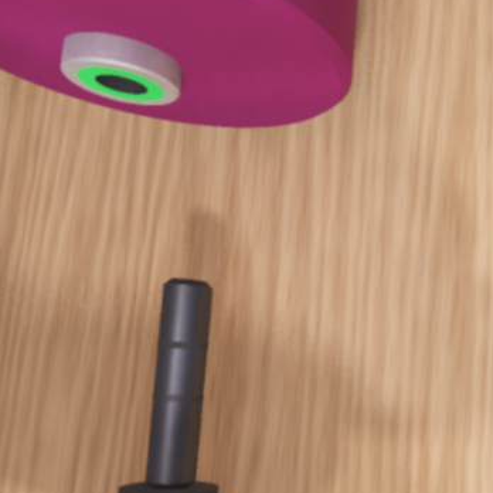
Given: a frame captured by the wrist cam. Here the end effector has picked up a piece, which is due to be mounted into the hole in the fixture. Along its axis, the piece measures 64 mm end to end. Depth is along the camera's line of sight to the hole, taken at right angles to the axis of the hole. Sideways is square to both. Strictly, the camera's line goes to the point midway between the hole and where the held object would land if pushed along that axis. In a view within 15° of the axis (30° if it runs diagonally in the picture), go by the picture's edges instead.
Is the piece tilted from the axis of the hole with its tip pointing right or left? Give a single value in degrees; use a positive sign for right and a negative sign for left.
-1

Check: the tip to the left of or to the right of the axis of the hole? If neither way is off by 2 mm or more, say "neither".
right

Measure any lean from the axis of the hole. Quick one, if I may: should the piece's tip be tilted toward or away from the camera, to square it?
Away

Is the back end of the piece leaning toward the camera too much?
No

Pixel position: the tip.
[189, 279]

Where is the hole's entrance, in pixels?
[121, 84]

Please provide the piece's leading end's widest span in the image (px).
35

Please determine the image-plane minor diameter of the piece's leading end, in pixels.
2

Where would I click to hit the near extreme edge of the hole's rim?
[121, 75]

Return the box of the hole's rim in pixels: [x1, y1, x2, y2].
[94, 73, 148, 94]

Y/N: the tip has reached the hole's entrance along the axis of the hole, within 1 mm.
no

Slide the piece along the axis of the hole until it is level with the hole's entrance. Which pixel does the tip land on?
[208, 92]

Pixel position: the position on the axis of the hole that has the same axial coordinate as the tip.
[99, 275]

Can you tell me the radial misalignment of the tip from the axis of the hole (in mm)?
12
